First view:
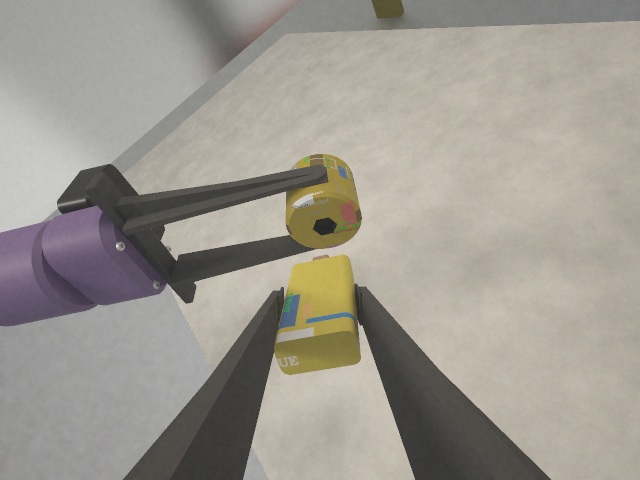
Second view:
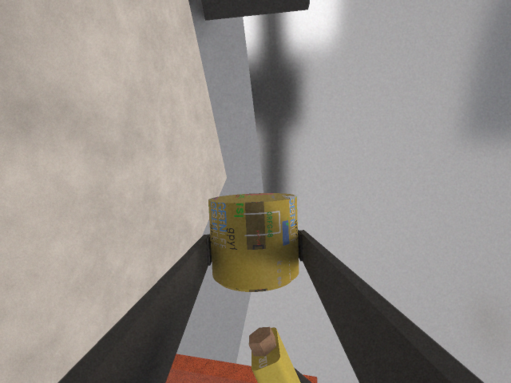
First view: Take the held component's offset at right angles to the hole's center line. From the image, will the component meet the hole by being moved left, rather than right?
No
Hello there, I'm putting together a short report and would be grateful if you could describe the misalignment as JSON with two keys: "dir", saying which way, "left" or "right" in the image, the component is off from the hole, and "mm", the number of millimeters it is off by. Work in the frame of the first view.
{"dir": "left", "mm": 3}
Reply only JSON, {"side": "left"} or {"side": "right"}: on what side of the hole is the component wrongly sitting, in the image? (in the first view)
{"side": "left"}
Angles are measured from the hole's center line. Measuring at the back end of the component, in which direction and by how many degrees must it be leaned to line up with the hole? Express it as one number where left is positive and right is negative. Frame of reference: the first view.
-4.0°
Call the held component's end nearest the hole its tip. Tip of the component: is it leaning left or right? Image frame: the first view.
Right.
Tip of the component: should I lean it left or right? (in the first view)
Left.
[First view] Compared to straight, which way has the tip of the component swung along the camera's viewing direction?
Away from the camera
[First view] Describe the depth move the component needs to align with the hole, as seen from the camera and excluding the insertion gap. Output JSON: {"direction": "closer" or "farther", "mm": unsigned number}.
{"direction": "farther", "mm": 2}
